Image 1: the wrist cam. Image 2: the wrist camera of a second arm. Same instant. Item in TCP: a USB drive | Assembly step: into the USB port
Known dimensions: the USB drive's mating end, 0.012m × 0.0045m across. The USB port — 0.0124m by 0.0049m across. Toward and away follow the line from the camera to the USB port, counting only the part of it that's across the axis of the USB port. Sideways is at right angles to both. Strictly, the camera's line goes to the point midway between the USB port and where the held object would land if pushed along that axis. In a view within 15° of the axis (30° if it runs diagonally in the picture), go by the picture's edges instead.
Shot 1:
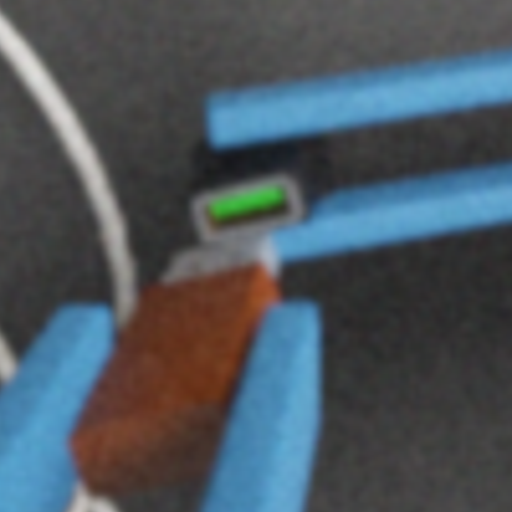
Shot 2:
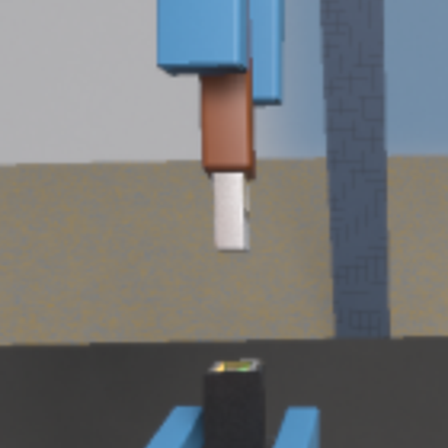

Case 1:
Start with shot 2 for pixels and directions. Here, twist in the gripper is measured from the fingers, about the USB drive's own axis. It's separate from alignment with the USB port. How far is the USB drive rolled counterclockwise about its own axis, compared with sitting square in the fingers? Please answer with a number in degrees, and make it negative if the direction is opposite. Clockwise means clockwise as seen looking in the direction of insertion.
14

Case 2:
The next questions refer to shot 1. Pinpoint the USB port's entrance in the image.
(247, 209)

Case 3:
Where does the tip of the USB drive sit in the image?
(227, 259)

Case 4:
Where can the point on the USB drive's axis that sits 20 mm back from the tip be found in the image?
(199, 332)

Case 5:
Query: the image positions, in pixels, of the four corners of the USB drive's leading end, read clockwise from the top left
(176, 254), (268, 231), (278, 264), (186, 286)

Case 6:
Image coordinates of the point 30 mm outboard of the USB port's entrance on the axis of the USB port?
(212, 300)

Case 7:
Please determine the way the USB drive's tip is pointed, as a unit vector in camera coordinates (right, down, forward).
[0.01, -0.23, 0.97]

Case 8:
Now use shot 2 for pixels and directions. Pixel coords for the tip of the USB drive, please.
(233, 251)

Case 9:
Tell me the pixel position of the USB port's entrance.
(235, 365)

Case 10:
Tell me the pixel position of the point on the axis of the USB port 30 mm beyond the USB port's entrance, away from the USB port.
(230, 177)

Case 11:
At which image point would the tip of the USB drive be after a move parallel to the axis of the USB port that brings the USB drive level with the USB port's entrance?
(236, 365)

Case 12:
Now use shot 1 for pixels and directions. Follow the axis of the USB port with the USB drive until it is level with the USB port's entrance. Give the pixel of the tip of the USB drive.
(247, 209)
